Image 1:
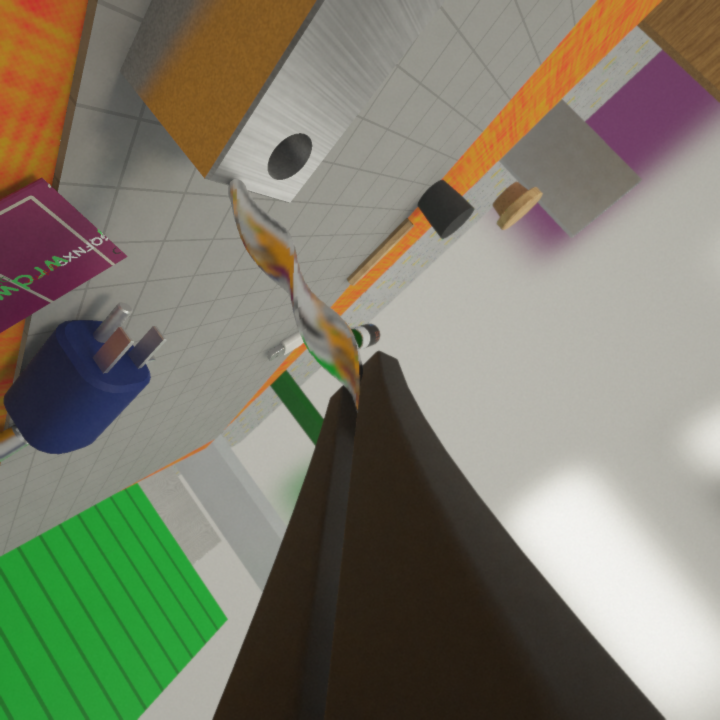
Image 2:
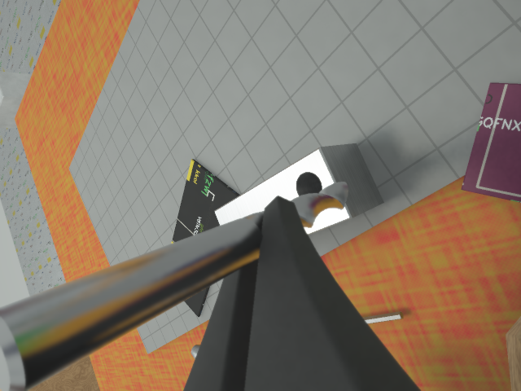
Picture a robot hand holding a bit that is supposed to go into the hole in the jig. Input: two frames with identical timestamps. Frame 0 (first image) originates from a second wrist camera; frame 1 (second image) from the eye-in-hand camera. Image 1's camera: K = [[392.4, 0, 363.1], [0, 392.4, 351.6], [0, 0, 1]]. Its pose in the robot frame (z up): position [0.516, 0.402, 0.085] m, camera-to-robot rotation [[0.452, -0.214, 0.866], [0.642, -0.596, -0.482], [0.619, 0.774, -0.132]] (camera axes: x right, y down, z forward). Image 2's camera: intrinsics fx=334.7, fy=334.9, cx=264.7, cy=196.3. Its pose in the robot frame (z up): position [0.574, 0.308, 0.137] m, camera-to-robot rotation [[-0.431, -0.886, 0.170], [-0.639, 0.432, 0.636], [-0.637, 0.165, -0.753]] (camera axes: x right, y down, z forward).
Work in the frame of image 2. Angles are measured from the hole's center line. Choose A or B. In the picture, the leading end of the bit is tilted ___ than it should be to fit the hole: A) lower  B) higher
B
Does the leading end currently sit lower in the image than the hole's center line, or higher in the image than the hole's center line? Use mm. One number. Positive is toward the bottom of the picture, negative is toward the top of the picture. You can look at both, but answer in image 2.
6.0
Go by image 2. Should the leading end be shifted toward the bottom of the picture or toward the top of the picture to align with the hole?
up
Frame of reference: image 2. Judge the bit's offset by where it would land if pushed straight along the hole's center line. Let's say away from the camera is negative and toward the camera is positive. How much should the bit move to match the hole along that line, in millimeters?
-12.6 mm
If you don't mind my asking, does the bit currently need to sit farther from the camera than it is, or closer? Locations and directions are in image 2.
farther
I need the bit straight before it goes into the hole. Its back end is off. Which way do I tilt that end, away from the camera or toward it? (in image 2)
Away from the camera.
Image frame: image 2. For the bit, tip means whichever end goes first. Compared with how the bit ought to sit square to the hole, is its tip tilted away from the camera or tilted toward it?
Away from the camera
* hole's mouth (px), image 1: (290, 157)
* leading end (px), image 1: (238, 193)
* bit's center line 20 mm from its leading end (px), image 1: (285, 269)
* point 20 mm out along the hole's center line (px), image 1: (346, 224)
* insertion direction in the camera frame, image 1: [-0.62, -0.77, 0.13]
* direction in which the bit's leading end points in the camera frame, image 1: [-0.53, -0.84, 0.14]
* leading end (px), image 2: (341, 194)
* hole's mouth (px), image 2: (308, 187)
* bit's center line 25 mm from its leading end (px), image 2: (310, 209)
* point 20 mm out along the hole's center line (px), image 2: (276, 196)
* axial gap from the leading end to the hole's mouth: 0.4 mm
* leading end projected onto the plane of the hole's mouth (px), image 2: (342, 194)
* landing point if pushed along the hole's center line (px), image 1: (237, 192)
